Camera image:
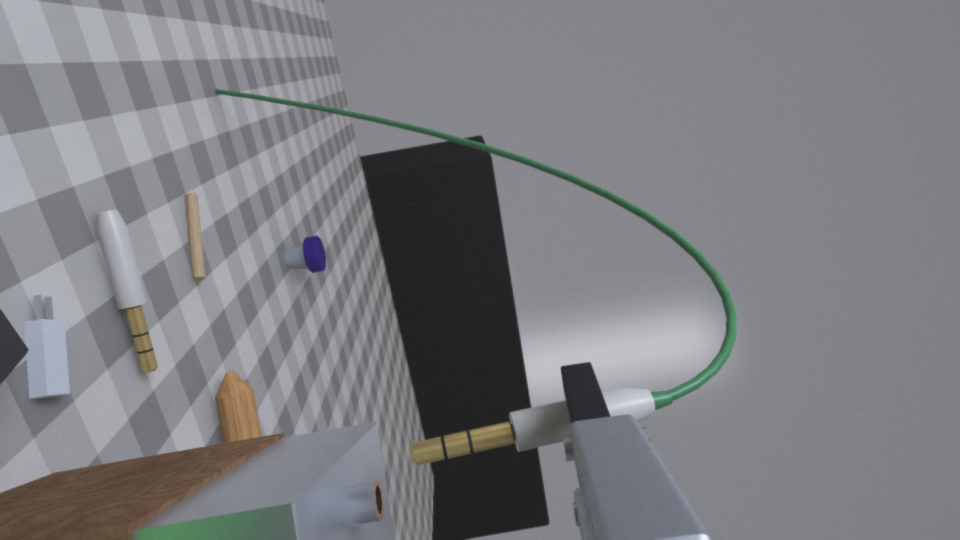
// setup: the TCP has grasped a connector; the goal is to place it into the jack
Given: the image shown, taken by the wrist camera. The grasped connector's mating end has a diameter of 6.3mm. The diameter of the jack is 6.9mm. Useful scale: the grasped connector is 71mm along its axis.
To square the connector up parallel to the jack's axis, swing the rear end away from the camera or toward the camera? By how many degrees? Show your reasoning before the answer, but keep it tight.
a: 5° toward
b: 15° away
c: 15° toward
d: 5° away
If it were straight, the connector would be seen about 81° from end-on
It's seen about 86° from end-on
Its rear end leans 86 - 81 = 5° away from the camera, so its leading end points toward the camera
Answer: a
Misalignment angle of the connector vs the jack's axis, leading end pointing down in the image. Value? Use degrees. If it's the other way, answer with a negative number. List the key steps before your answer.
Leading end at [411, 454]
50 mm back along its center line: [580, 417]
If it were straight, that would be at [584, 424]
The difference has a component of 8.9 px up in the image
At about 3.6 px/mm, that's 8.9 / 3.6 = 2.5 mm
Its rear end leans asin(2.5 / 50) = 3° that way, so its leading end points down in the image
Answer: 3
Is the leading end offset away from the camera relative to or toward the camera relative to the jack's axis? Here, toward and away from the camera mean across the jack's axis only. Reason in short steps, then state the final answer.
Leading end at [411, 454], jack at [378, 499]
Gap along the axis ≈ 6.9 mm
Pushed straight in, it lands at [387, 458]
Its miss has a component of 13.2 px away from the camera
Scale that way ≈ 0.77 px/mm
Offset = 13.2 / 0.77 = 17.1 mm
Answer: Away
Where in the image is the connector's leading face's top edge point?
[410, 446]
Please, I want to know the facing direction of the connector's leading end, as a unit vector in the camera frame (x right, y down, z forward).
[-0.98, 0.19, -0.09]
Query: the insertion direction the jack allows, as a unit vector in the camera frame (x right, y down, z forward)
[-0.99, 0.17, 0.00]
